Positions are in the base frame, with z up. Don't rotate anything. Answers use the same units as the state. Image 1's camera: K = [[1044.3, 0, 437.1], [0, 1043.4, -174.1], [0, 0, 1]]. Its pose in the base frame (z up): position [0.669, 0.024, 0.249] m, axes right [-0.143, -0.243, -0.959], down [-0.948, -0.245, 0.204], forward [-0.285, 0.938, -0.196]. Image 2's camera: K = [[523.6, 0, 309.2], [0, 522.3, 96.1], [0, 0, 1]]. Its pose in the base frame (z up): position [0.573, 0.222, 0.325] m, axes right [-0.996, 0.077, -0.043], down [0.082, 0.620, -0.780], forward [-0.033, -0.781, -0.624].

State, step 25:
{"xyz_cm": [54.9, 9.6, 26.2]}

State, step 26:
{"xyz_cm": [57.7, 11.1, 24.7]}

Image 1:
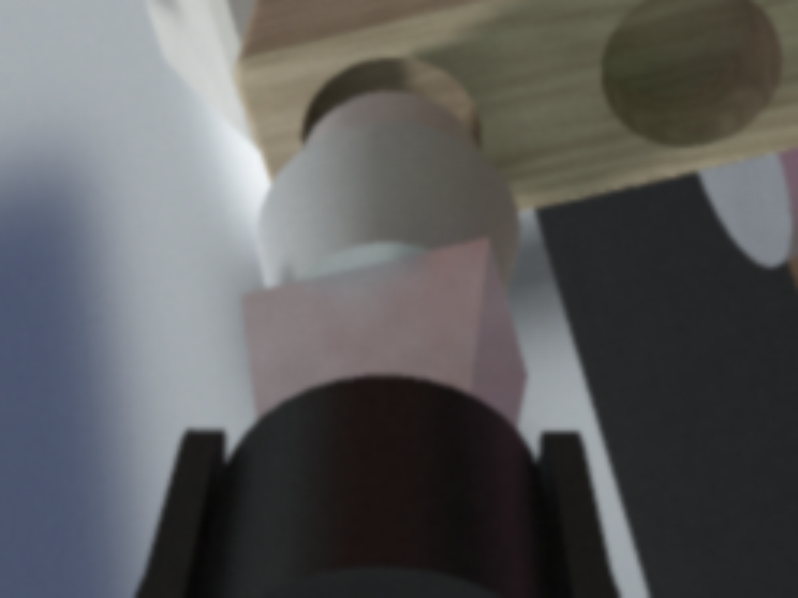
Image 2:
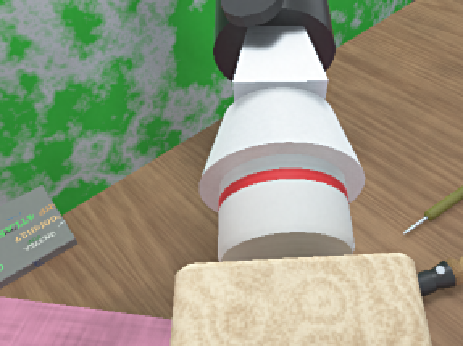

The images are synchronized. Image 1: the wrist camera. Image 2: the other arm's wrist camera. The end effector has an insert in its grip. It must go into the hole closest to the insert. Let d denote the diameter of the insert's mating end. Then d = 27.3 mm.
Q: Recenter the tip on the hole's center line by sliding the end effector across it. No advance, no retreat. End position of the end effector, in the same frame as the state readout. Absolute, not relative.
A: [57.7, 11.1, 24.7]
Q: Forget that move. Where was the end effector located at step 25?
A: [54.9, 9.6, 26.2]
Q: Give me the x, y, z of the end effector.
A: [57.7, 11.1, 24.7]
